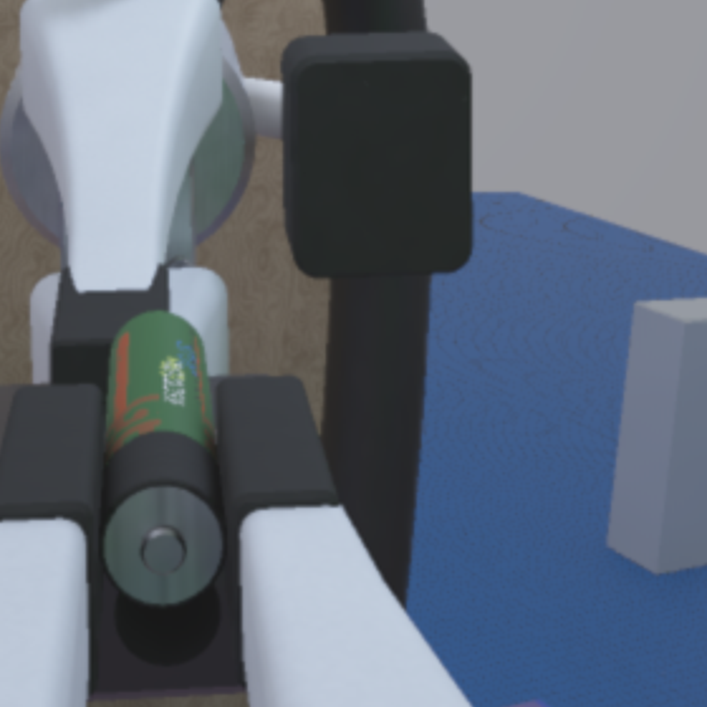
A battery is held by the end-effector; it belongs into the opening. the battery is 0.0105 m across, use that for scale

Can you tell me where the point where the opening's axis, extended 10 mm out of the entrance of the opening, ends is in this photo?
[169, 662]
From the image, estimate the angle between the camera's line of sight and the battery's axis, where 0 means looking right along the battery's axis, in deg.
19°
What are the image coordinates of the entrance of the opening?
[167, 612]
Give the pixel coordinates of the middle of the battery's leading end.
[158, 357]
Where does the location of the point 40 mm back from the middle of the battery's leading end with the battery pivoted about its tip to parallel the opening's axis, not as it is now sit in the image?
[162, 522]
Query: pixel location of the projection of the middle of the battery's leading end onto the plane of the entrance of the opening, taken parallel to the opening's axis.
[157, 356]
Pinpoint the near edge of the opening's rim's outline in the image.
[166, 559]
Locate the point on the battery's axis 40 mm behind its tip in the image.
[162, 522]
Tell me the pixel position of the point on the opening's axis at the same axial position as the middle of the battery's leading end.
[167, 614]
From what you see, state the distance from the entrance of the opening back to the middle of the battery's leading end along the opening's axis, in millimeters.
0 mm
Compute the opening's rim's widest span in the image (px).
108 px
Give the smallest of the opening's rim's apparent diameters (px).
105 px
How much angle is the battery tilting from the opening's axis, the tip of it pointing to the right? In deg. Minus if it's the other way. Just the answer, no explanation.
0
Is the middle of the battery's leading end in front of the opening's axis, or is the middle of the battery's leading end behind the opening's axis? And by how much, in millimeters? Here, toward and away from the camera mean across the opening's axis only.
In front, 29 mm
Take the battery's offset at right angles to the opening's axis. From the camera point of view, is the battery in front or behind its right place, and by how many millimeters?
In front, 29 mm
